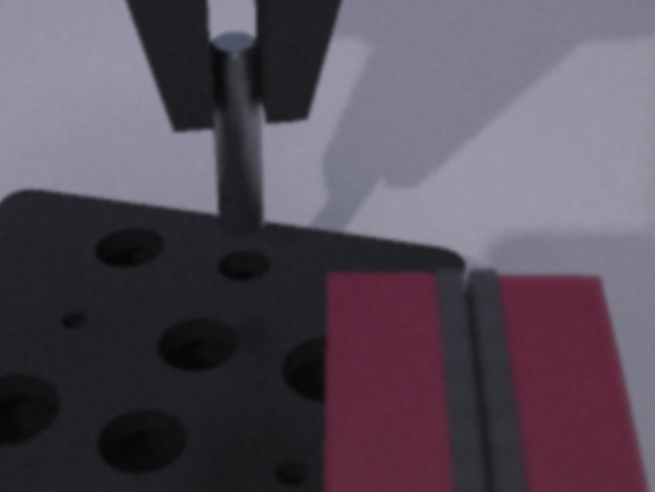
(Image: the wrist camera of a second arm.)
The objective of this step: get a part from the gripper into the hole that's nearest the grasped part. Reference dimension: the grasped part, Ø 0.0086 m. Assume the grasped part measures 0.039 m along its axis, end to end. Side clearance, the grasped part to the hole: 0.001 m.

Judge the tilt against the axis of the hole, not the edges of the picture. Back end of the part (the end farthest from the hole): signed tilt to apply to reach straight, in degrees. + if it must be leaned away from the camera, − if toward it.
6°

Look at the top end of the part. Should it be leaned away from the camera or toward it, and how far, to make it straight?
Away from the camera, 6 degrees

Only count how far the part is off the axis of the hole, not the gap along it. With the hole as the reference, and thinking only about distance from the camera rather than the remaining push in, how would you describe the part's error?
Closer to the camera than the target

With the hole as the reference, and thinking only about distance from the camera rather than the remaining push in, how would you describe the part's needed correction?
Further from the camera
